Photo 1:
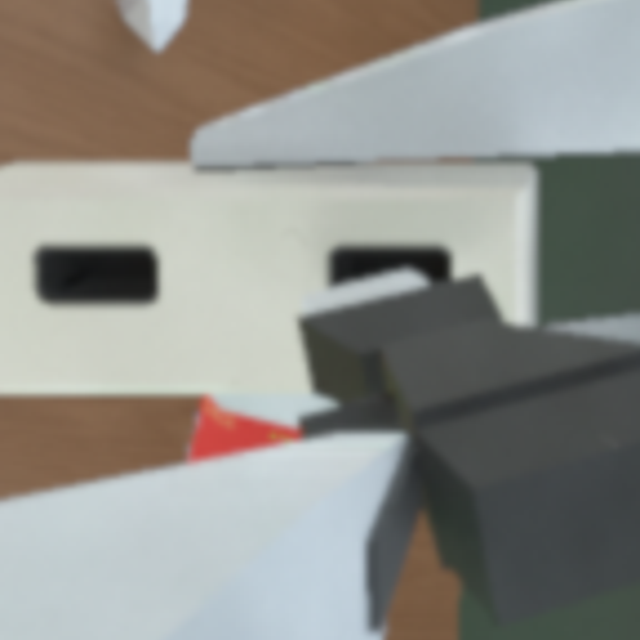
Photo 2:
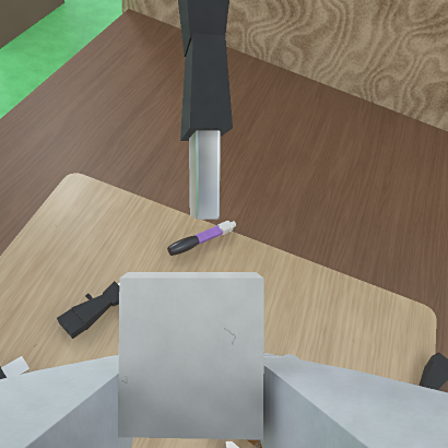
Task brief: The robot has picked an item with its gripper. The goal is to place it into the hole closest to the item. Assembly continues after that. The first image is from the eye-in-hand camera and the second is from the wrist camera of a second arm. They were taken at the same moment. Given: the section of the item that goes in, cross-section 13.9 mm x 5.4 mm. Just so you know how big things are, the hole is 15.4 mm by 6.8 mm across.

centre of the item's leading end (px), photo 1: (360, 302)
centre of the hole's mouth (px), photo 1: (390, 275)
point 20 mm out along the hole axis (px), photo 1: (369, 304)
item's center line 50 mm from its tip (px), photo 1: (486, 404)
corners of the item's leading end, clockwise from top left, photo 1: (302, 295), (408, 270), (416, 310), (311, 336)
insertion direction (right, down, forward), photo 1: [0.01, -0.20, 0.98]
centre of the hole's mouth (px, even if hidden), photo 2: (205, 283)
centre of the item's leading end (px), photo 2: (203, 217)
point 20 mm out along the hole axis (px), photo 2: (205, 200)
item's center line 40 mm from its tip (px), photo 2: (203, 16)
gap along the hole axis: 16.5 mm
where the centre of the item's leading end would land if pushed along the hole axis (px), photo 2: (203, 284)
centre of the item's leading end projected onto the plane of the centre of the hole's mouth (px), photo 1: (378, 278)
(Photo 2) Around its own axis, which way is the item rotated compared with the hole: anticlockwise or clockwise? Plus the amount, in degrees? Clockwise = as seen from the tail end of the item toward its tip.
anticlockwise, 9.5 degrees
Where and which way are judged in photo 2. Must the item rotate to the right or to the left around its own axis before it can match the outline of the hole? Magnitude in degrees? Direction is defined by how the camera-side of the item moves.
left, 9.5 degrees
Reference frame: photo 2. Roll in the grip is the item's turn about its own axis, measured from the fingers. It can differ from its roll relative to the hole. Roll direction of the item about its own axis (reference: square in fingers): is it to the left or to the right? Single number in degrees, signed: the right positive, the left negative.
9.5
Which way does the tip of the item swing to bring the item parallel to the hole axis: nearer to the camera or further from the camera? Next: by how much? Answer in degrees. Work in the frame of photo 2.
nearer, 21.3 degrees
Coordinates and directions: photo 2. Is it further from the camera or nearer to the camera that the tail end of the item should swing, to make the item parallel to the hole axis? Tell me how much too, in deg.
further, 21.3 degrees
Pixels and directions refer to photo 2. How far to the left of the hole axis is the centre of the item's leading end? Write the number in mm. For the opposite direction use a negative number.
0.4
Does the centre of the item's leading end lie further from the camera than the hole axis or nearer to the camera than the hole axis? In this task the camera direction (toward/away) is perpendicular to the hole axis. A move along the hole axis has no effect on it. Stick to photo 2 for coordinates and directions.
further
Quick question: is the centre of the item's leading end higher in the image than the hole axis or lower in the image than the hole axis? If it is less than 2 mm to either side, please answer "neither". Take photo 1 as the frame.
neither
